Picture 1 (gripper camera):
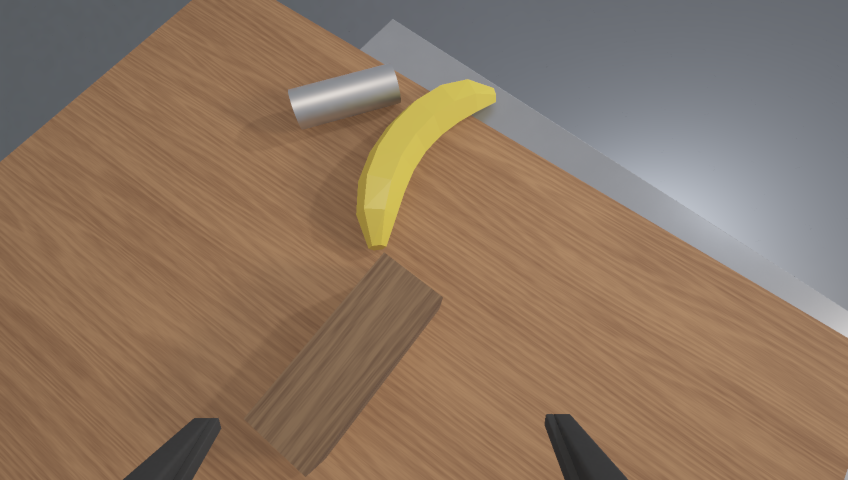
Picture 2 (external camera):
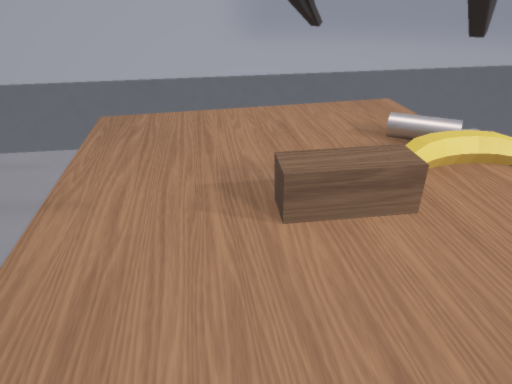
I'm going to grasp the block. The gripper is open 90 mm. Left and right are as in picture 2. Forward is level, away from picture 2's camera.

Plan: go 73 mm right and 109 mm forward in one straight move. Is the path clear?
Yes.
